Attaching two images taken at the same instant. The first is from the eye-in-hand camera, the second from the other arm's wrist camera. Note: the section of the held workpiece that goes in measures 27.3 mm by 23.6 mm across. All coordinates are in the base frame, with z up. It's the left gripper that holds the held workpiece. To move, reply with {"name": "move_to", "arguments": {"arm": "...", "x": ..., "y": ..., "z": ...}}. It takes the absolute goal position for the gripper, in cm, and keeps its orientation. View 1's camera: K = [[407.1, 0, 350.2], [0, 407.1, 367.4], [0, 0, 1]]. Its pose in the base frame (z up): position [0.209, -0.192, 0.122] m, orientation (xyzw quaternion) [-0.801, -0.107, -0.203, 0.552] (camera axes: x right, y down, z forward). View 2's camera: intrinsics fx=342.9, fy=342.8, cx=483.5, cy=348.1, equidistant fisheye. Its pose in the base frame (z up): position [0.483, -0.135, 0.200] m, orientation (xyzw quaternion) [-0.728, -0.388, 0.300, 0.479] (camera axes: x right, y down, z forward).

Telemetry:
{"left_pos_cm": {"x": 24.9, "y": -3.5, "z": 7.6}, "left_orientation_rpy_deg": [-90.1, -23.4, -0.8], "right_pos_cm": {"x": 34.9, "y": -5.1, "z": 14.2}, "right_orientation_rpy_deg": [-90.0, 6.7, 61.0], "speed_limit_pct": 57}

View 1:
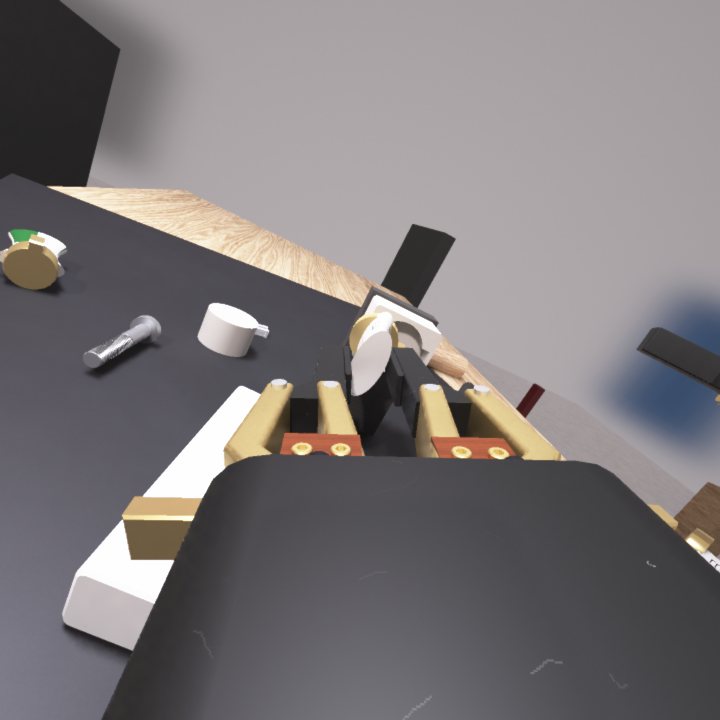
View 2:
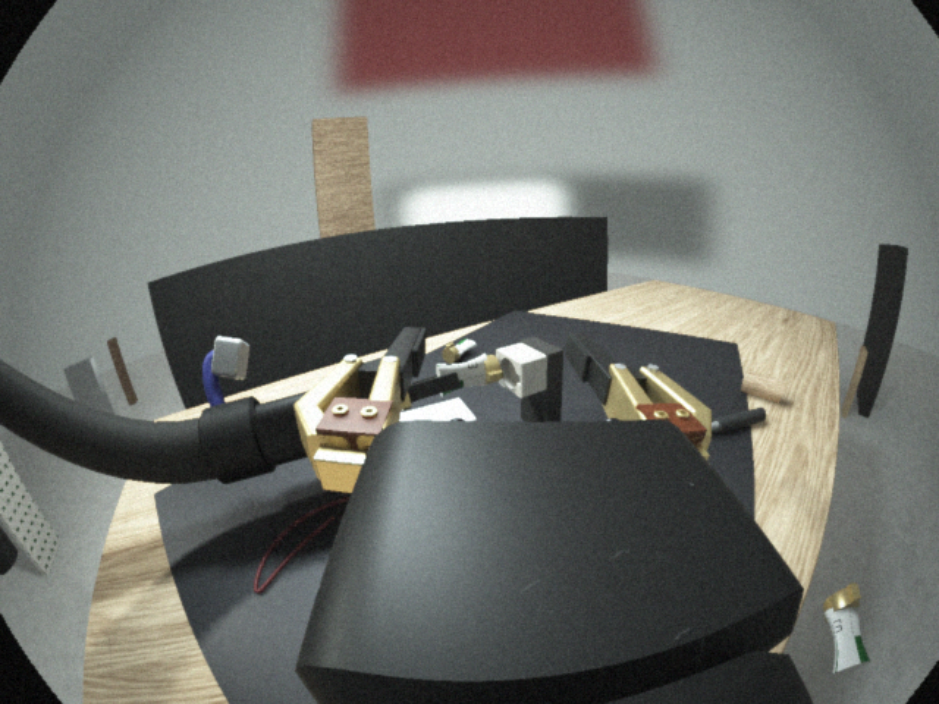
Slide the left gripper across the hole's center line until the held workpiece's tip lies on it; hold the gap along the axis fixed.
{"name": "move_to", "arguments": {"arm": "left", "x": 26.3, "y": -3.6, "z": 7.5}}

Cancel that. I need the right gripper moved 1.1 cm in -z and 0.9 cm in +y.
{"name": "move_to", "arguments": {"arm": "right", "x": 34.9, "y": -4.2, "z": 13.1}}
